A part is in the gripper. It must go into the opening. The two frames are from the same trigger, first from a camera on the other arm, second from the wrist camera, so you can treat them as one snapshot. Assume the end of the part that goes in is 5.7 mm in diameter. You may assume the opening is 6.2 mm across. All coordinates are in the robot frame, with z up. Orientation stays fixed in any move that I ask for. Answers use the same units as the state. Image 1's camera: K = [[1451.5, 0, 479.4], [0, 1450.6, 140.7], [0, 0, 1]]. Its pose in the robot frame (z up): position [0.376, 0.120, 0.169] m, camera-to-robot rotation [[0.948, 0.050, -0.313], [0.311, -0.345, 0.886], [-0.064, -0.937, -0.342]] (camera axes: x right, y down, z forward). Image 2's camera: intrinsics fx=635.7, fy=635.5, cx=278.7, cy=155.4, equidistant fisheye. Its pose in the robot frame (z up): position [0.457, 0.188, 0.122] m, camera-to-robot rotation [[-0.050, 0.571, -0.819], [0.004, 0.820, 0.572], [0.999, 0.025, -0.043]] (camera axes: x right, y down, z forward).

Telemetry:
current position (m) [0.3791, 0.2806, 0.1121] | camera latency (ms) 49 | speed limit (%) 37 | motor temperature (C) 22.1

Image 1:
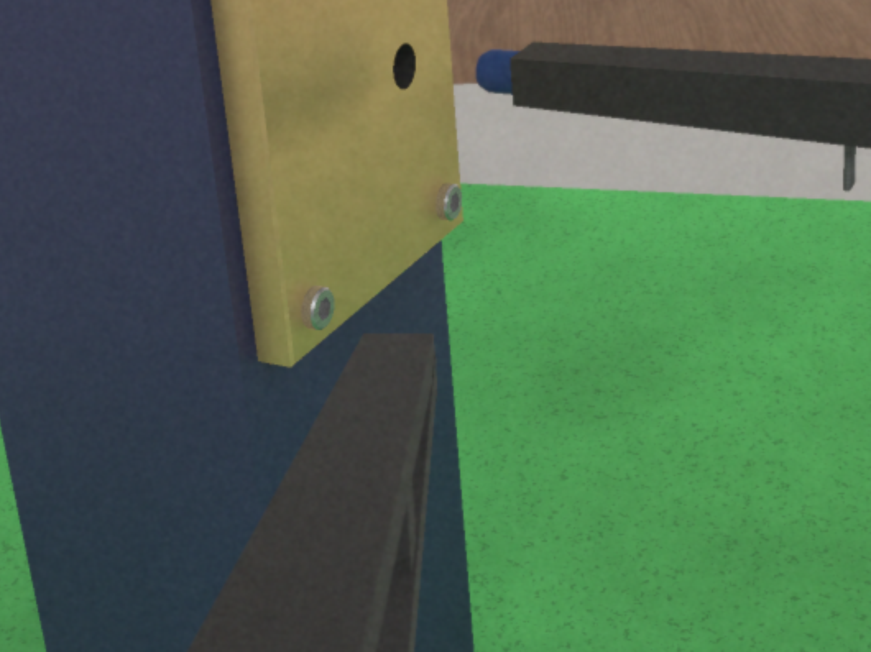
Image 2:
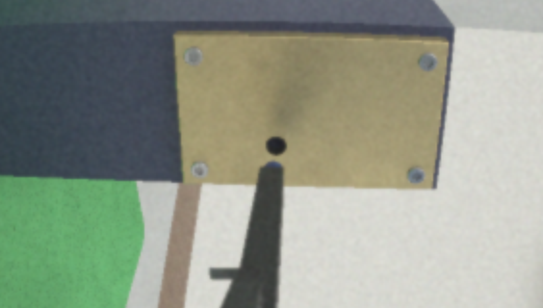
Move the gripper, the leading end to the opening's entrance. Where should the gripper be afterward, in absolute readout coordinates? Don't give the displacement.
[0.3682, 0.2807, 0.1122]
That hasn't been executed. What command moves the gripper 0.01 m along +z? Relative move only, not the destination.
[0.0000, 0.0000, 0.0100]
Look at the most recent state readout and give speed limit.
37%
